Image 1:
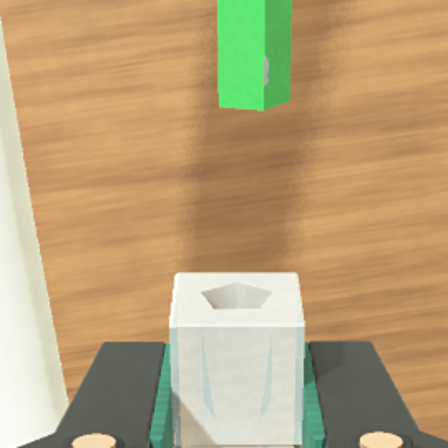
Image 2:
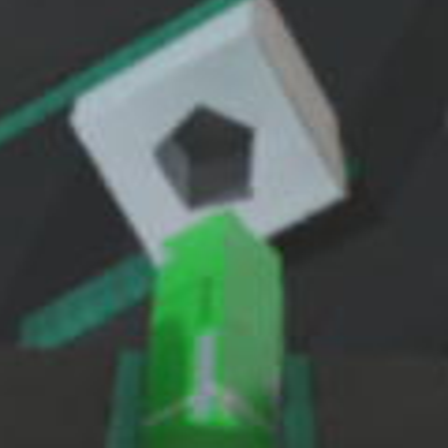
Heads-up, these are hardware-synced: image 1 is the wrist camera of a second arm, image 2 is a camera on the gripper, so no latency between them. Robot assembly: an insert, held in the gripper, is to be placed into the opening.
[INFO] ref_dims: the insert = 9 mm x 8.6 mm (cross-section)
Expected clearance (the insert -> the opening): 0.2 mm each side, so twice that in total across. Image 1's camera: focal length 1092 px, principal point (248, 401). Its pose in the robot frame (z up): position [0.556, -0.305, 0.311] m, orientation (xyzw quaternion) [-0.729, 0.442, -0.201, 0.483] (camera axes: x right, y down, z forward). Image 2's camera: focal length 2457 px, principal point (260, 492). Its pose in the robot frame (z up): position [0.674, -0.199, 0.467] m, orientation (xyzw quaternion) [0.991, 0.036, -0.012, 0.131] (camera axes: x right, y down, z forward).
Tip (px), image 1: (250, 101)
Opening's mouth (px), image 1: (236, 296)
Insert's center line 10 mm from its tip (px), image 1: (250, 14)
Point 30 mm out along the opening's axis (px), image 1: (235, 62)
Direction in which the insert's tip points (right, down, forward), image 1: [0.00, 0.87, 0.48]
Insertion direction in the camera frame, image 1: [0.00, 0.88, 0.48]
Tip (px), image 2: (218, 267)
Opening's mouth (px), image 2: (210, 159)
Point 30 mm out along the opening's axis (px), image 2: (206, 264)
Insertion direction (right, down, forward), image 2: [-0.01, -0.38, 0.92]
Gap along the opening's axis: 25.4 mm
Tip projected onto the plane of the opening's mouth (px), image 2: (219, 178)
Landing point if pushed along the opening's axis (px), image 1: (250, 296)
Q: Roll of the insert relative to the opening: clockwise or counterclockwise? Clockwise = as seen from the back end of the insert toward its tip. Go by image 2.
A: Clockwise
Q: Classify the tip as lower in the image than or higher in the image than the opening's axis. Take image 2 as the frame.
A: Lower
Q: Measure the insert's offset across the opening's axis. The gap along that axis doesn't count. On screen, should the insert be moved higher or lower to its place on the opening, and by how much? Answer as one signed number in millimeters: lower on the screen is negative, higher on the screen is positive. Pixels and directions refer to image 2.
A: +1.6 mm
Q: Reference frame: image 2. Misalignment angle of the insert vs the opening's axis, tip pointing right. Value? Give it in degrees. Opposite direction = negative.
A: 0.5
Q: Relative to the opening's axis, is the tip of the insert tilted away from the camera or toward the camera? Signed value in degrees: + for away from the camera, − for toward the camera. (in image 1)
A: 0.5
